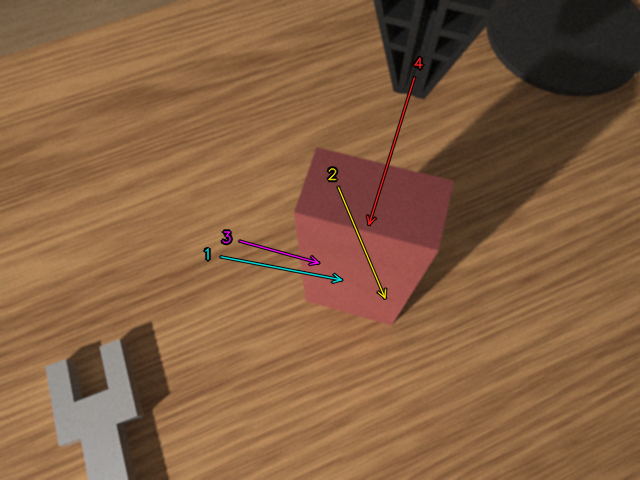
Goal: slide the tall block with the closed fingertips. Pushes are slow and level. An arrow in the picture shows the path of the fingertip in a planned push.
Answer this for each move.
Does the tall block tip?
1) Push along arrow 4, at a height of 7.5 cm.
Yes.
